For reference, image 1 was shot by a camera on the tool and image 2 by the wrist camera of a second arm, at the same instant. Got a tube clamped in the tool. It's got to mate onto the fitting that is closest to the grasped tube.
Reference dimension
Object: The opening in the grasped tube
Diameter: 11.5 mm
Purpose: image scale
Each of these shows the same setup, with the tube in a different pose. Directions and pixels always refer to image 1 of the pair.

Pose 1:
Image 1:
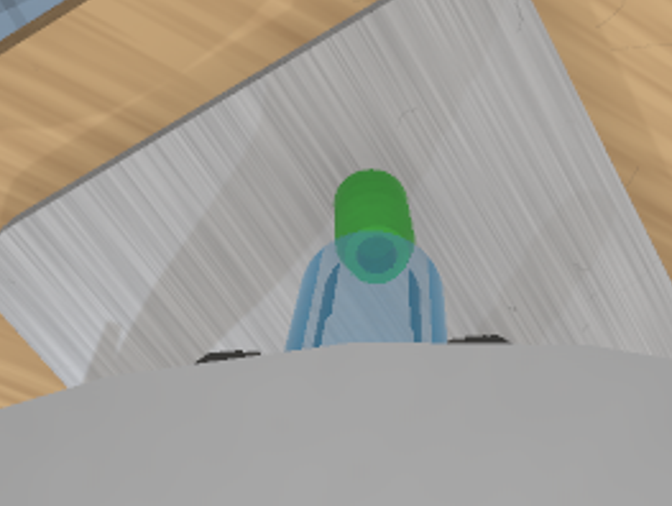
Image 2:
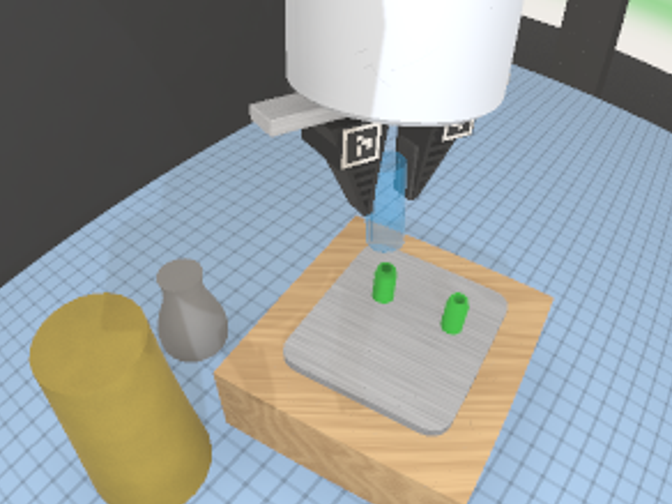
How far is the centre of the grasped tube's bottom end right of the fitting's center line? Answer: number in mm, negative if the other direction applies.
-1.1
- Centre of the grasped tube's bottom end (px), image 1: [372, 297]
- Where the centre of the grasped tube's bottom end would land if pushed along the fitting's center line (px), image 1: [366, 241]

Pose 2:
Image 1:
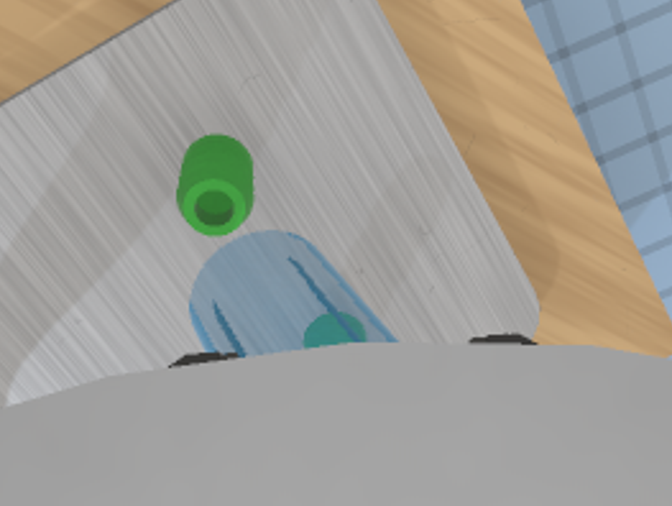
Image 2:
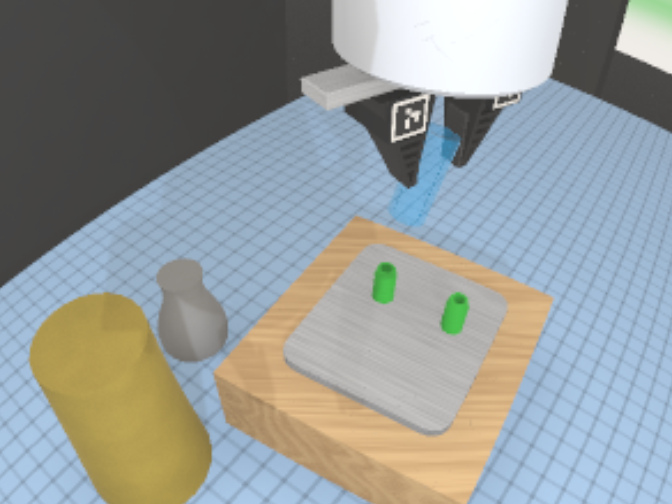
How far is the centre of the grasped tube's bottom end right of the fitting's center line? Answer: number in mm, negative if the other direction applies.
6.3
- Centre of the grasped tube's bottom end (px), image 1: [262, 297]
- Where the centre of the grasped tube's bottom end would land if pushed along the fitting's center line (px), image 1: [259, 209]
